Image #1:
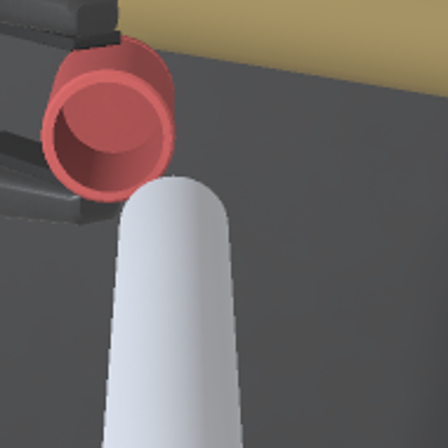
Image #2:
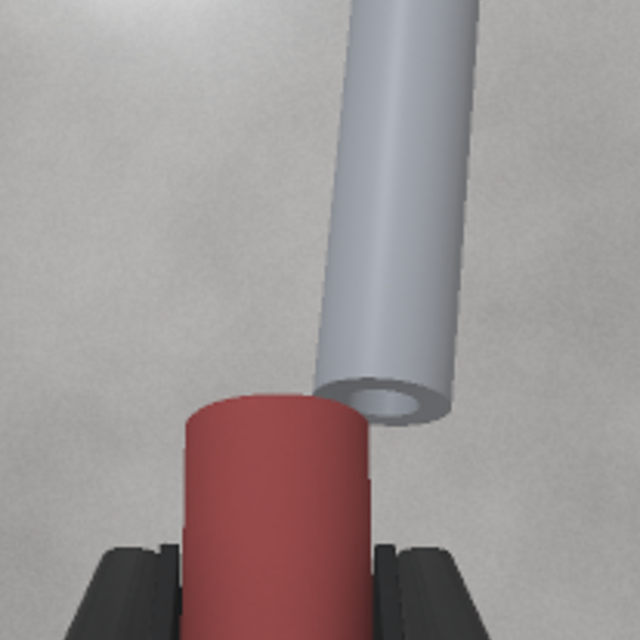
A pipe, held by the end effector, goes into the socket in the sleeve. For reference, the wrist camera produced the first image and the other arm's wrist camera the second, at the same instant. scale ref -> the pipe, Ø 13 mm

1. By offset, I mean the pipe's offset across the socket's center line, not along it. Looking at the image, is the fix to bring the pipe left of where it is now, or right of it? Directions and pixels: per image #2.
The fix is to bring it left.
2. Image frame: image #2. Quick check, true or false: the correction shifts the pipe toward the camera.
True
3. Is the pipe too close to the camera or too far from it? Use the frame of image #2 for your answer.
Too far
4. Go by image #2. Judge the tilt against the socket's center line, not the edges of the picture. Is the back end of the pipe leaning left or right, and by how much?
Right, 6°
